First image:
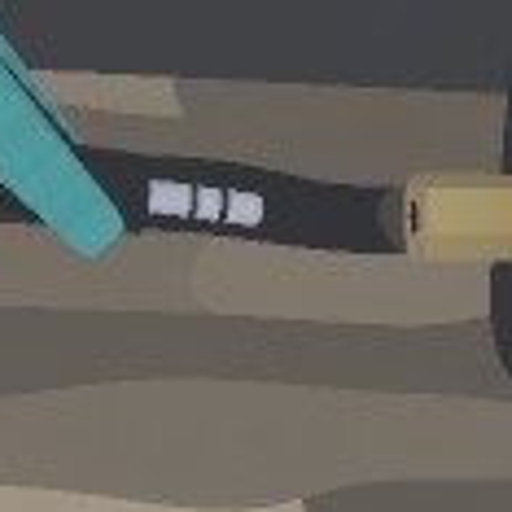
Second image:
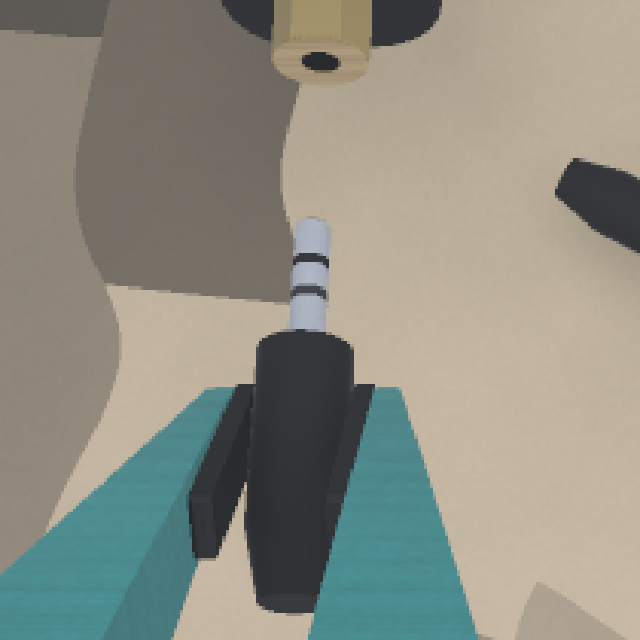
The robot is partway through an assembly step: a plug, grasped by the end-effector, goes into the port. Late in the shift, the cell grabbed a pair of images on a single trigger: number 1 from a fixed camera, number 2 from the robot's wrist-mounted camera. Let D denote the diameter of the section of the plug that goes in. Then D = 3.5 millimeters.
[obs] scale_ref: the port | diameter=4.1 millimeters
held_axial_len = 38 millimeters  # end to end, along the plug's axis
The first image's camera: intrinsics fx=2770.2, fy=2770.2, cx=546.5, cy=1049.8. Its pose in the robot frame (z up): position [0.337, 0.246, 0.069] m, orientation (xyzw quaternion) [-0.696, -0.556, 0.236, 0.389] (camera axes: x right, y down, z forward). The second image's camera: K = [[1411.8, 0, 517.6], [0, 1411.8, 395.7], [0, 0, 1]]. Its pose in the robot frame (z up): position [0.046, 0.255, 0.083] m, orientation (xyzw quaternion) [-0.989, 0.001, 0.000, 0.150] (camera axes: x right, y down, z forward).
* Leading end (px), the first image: (260, 210)
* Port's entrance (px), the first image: (414, 217)
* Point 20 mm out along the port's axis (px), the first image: (246, 216)
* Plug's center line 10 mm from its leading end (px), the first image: (176, 199)
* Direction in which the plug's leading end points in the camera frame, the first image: [0.93, 0.02, 0.36]
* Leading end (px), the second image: (313, 224)
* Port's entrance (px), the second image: (320, 61)
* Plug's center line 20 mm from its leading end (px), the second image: (302, 410)
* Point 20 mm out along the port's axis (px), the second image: (313, 242)
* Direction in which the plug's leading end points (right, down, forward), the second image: [-0.01, -0.91, 0.42]
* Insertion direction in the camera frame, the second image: [0.00, -0.96, 0.30]
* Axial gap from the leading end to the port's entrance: 18.4 mm
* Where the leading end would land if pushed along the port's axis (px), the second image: (320, 58)
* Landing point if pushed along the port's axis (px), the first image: (414, 211)
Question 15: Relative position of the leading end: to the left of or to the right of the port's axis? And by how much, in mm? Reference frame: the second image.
0.1 mm left
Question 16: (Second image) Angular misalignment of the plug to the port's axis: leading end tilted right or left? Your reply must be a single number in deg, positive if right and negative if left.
+1
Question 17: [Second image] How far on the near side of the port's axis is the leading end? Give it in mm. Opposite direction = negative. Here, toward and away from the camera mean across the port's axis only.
+0.7
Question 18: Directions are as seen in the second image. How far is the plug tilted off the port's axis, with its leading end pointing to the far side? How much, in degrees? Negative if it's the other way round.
+8
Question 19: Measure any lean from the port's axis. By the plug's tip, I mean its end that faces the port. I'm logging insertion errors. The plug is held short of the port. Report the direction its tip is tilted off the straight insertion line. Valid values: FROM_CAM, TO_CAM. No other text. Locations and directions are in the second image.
FROM_CAM
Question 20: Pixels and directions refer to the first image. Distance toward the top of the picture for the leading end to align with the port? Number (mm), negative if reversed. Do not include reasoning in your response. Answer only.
-0.6
